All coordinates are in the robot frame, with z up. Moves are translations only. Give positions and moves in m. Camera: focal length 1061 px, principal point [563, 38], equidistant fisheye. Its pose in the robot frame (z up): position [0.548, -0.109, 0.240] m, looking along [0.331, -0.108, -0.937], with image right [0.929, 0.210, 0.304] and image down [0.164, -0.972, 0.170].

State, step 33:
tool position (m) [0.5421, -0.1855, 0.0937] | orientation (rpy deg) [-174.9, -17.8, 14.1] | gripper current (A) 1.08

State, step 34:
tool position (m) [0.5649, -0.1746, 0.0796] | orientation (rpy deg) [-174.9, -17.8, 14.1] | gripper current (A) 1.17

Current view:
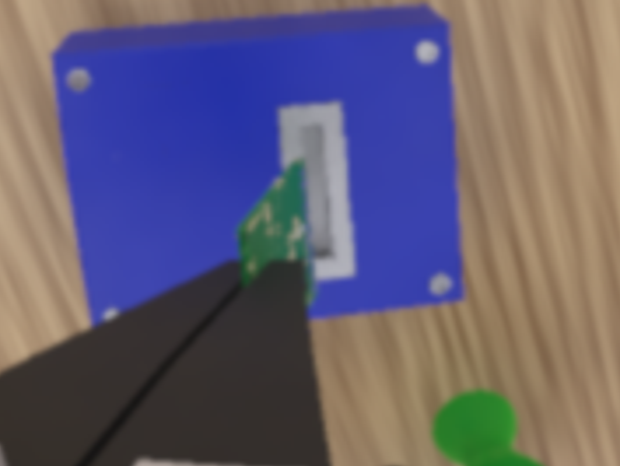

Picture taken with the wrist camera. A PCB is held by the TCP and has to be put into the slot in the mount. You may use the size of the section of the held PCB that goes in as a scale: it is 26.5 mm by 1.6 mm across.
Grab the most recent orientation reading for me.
[-174.9, -17.8, 14.1]
